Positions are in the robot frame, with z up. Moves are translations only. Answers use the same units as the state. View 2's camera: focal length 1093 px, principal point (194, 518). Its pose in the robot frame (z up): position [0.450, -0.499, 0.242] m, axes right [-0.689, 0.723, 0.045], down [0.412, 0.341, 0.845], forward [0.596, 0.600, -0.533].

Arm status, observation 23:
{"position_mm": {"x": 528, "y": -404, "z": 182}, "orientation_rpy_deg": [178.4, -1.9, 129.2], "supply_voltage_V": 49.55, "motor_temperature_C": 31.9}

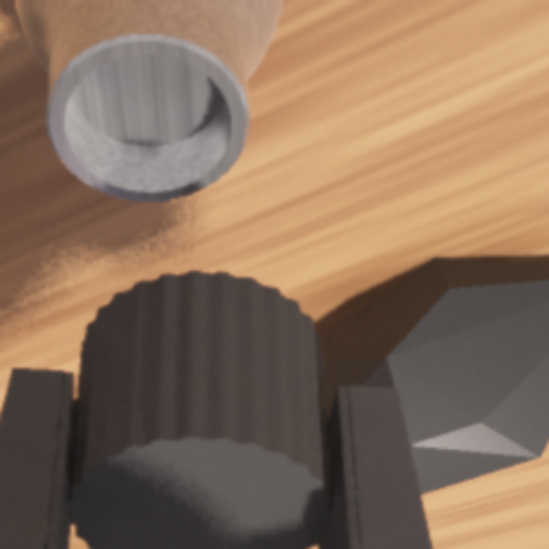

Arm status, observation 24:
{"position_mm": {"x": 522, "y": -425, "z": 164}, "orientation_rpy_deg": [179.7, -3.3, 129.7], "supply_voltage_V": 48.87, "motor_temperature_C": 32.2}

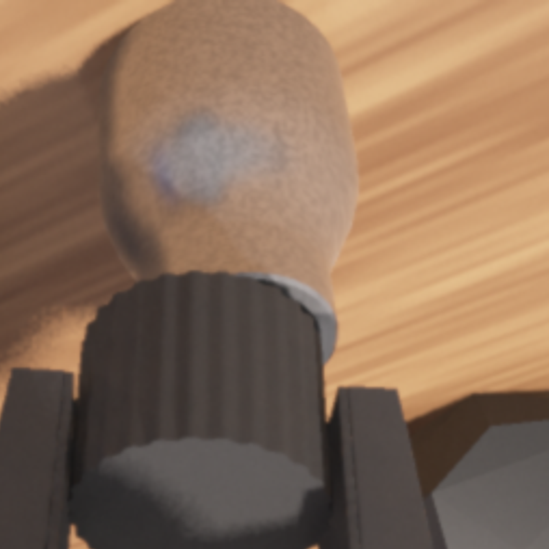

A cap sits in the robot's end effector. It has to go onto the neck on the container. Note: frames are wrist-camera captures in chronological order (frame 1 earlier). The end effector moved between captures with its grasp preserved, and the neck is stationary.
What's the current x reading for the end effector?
522 mm
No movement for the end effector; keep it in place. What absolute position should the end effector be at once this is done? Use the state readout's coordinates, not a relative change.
{"x": 522, "y": -425, "z": 164}
